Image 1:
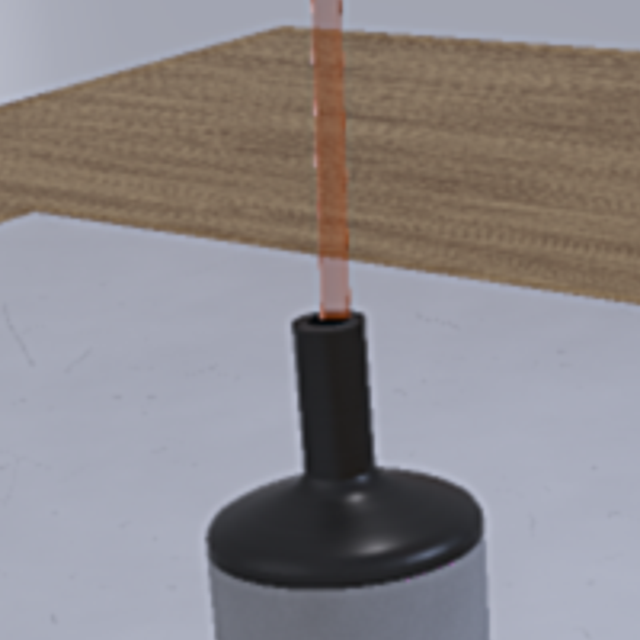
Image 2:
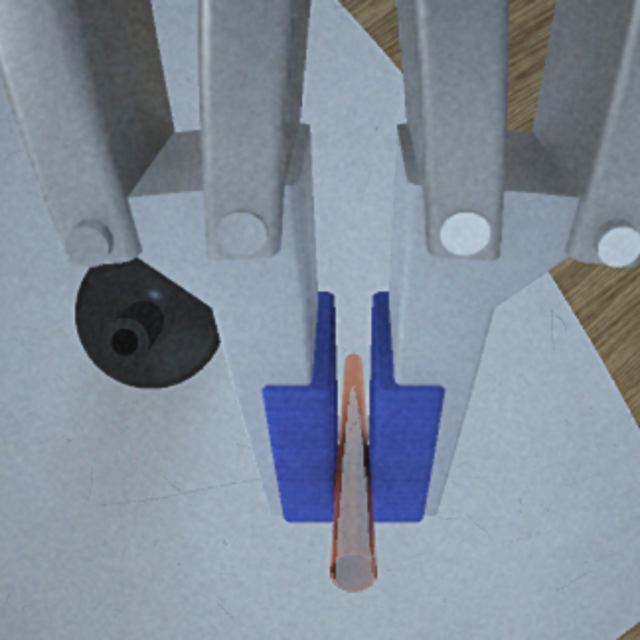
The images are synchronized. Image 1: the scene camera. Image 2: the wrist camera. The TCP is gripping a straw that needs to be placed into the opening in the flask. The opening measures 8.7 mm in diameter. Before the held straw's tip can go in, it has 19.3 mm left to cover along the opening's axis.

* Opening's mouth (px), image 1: [328, 320]
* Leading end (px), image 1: [335, 316]
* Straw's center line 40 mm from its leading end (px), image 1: [328, 74]
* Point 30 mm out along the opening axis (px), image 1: [316, 168]
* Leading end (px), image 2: [353, 362]
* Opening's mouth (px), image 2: [124, 342]
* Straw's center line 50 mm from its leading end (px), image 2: [353, 417]
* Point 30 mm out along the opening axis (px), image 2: [100, 370]
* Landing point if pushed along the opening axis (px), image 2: [343, 346]
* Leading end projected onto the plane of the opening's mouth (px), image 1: [343, 424]
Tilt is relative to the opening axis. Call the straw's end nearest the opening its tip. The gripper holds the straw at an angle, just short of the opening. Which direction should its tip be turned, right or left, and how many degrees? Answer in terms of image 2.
Left, 9 degrees
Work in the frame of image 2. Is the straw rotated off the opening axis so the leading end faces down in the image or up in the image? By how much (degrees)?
Down, 4 degrees
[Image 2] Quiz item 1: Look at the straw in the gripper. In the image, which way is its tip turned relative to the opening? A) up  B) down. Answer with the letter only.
B
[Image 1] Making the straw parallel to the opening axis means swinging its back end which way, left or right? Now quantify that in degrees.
Left, 3 degrees
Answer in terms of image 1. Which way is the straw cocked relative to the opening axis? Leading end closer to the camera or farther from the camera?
Closer
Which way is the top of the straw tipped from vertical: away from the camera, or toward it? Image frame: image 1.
away
